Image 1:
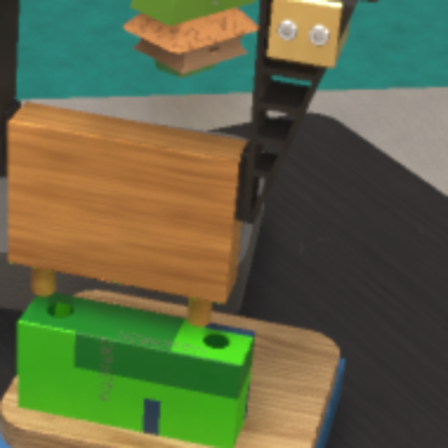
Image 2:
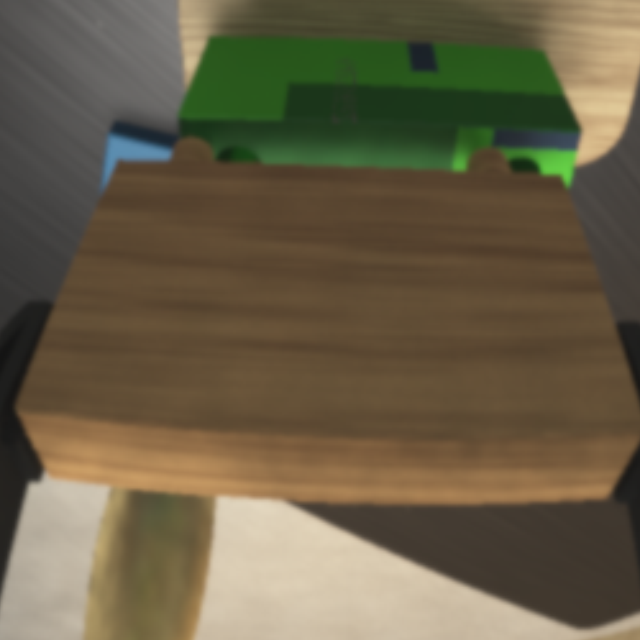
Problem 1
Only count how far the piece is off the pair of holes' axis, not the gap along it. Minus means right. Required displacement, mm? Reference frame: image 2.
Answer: -6.4 mm
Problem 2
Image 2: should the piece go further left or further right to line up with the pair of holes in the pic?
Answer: further right
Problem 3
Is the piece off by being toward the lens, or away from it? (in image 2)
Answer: Toward the lens, 4.5 mm.
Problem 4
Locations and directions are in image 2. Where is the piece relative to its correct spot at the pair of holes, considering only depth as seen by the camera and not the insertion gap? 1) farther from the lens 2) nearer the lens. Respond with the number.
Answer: 2
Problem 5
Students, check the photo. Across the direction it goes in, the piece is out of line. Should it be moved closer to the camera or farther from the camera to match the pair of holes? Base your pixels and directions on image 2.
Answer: Farther
